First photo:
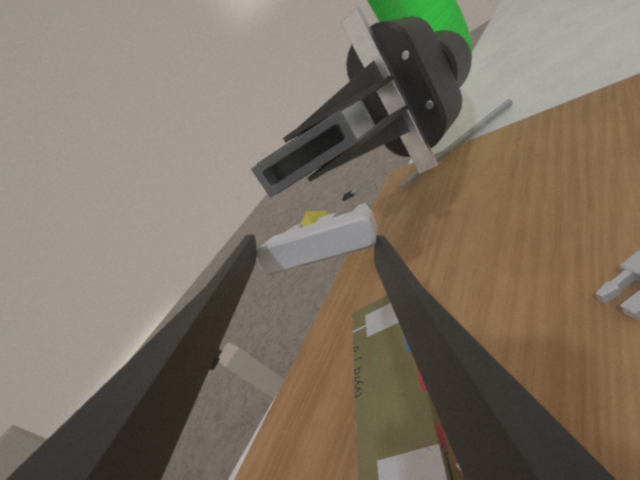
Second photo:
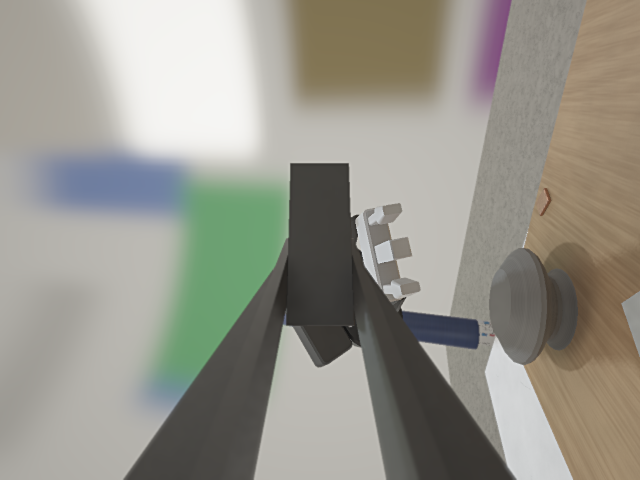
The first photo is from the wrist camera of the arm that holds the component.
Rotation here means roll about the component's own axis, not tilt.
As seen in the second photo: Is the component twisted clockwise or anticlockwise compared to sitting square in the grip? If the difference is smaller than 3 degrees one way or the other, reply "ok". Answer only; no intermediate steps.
clockwise

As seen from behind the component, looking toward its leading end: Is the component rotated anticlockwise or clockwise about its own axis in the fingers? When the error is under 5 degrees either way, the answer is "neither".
anticlockwise
